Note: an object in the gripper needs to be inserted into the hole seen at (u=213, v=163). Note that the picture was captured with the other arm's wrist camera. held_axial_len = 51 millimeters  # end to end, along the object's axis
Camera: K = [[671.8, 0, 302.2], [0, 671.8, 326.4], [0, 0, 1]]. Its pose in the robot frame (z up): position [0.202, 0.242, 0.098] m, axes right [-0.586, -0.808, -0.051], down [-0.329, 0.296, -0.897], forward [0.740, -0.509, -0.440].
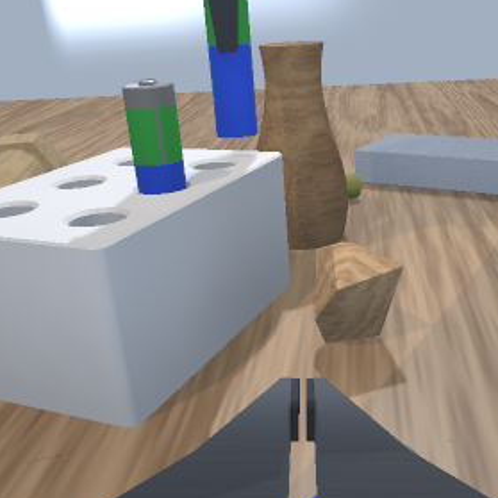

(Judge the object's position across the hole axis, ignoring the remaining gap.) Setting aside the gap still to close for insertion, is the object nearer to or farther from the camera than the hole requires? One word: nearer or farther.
farther
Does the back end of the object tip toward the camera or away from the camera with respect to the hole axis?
Away
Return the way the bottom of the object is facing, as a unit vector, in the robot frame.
[-0.06, 0.04, -1.00]
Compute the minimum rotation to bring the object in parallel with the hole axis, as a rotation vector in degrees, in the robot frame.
[-2, -4, 0]
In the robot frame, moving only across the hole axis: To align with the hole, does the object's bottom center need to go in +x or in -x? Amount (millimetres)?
-x, 5.5 mm
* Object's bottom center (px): (237,135)
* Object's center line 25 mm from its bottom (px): (230,58)
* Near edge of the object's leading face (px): (238,138)
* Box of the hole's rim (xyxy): [191, 158, 235, 168]
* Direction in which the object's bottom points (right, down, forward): [0.06, 0.93, 0.37]
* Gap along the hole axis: 6.5 mm
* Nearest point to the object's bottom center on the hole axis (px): (211,144)
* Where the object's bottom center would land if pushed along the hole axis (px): (239,154)
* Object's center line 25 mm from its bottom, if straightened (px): (230,58)
